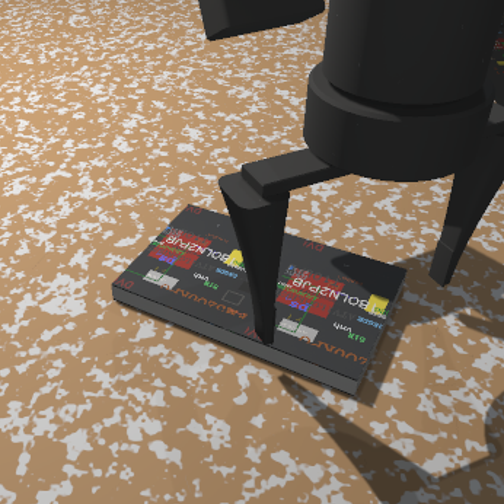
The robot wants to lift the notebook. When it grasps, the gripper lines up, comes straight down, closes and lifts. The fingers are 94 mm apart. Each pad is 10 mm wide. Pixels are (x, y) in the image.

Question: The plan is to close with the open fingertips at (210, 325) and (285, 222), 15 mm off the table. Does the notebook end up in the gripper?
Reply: No
